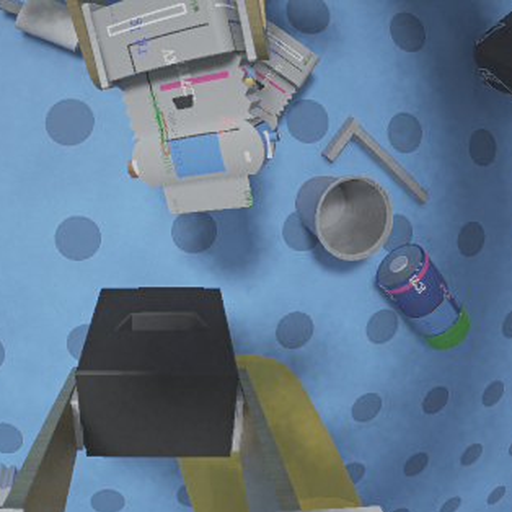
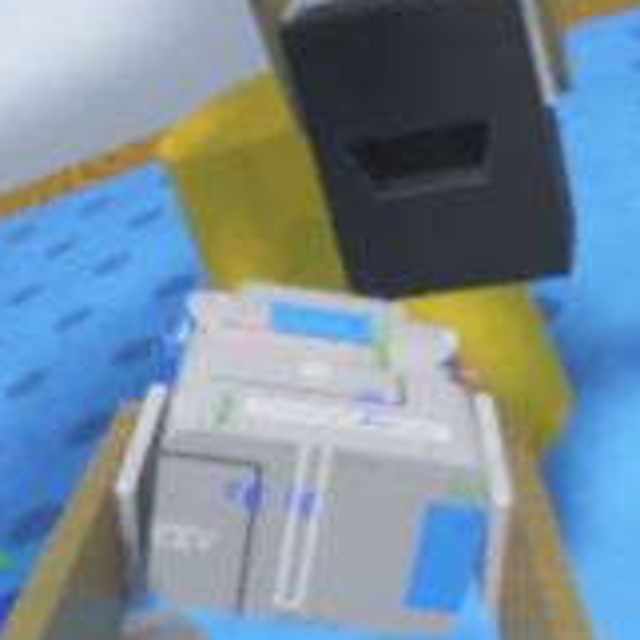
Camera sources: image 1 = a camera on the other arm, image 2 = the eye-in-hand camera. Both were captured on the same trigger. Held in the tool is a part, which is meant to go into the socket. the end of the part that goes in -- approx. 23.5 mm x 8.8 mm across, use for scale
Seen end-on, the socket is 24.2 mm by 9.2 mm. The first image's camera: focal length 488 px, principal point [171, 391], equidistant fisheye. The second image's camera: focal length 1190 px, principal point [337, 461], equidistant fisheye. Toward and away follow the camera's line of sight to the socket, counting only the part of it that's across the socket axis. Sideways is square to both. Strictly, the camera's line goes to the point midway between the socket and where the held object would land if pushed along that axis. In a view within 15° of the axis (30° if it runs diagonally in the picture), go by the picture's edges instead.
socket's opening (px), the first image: [162, 321]
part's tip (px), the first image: [215, 205]
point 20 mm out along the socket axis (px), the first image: [162, 250]
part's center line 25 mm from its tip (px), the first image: [194, 115]
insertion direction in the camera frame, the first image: [0.00, 0.81, 0.58]
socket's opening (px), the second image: [422, 160]
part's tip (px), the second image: [315, 318]
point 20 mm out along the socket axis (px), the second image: [401, 201]
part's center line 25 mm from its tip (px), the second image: [316, 395]
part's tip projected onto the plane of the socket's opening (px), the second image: [356, 245]
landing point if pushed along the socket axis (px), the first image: [211, 301]

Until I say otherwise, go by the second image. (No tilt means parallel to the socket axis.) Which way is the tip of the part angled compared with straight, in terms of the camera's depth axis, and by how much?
Away from the camera, 8°

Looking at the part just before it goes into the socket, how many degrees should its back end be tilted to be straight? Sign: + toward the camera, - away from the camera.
-8°

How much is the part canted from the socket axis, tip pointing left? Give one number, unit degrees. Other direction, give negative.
11

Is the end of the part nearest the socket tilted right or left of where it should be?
left

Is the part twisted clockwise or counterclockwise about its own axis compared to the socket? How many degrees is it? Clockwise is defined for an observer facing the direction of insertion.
24 degrees clockwise

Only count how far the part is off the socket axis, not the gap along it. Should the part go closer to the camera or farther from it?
Closer

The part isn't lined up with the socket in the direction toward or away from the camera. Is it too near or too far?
Too far
